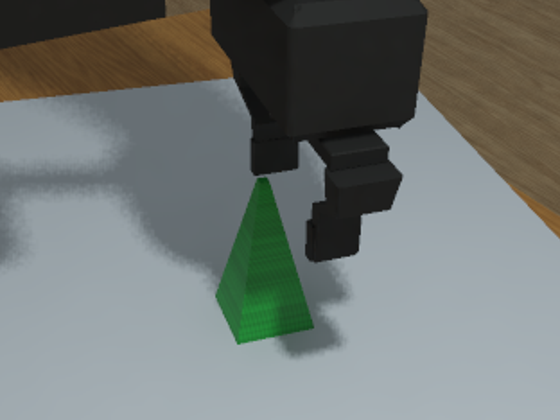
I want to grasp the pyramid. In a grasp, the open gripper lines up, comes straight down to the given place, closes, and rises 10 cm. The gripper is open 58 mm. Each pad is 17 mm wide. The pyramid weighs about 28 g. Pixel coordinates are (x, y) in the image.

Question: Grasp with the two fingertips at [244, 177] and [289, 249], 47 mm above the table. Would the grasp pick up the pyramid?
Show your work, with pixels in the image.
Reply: Way in: clear.
The fingers overlap it by 19 mm from their tips.
Width at the pads: 12 mm
Once gripped, the pads press on it about 15° from head-on.
Weight: about 28 g
Center of mass: [263, 278], 1 mm horizontally from the middle of where it's gripped
The pads can hold that.
Answer: Yes.
